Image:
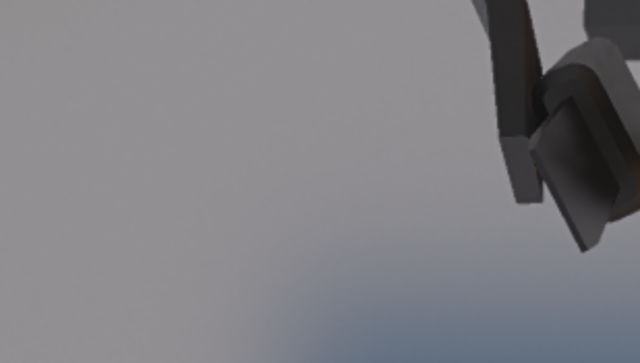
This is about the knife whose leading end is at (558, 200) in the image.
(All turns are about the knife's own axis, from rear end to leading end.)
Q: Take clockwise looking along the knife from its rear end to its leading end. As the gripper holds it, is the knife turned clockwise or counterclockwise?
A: Clockwise
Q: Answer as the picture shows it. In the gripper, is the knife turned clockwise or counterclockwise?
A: Counterclockwise
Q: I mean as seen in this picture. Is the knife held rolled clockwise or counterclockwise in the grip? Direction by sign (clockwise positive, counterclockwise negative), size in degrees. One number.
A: -25
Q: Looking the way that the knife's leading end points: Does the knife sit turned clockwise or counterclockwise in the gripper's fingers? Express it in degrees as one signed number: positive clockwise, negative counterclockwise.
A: 25
